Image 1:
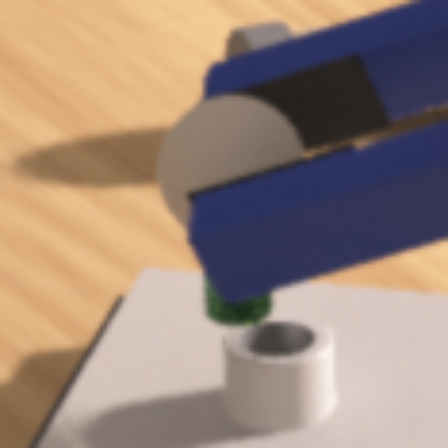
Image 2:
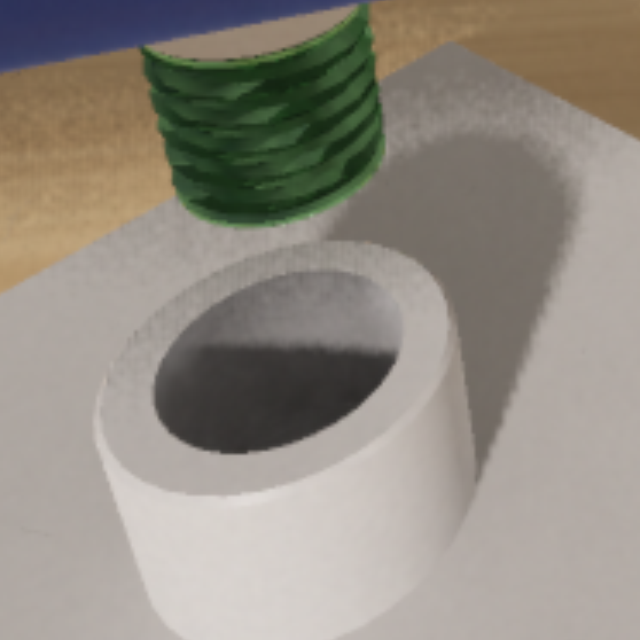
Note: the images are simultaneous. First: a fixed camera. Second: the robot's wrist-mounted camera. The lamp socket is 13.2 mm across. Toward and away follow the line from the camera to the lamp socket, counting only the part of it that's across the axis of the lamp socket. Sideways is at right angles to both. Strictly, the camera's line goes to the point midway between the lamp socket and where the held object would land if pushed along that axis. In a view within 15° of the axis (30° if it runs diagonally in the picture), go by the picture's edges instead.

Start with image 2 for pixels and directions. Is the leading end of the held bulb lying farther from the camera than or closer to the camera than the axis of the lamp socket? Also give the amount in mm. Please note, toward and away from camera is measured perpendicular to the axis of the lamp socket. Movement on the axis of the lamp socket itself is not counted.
farther, 7.4 mm
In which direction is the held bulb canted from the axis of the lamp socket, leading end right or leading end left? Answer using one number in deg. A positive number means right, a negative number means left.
-1
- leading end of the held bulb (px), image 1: [239, 312]
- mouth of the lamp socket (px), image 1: [277, 338]
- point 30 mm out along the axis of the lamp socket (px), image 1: [273, 182]
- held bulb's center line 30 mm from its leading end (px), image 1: [231, 153]
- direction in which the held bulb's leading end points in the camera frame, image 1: [0.05, 0.91, 0.42]
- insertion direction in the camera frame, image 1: [0.03, 0.91, 0.42]
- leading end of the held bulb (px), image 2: [284, 165]
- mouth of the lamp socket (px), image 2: [282, 354]
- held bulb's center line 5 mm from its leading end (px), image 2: [271, 98]
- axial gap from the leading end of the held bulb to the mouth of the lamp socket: 7.6 mm
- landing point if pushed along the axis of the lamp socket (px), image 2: [304, 258]
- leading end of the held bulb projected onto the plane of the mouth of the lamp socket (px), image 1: [240, 351]
